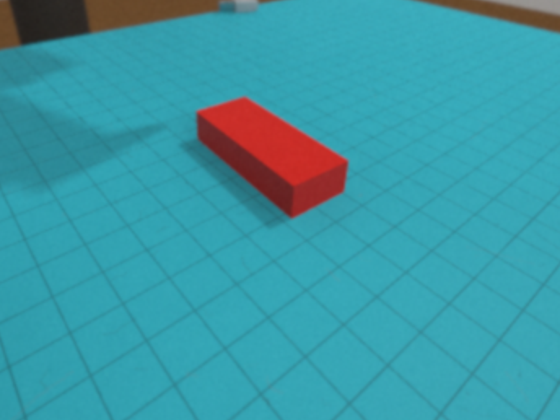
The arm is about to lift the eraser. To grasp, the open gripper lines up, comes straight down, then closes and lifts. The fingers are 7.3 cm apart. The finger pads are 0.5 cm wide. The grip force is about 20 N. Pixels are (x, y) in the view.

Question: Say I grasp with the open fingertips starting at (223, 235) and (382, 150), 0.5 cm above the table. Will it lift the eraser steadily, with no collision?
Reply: Yes
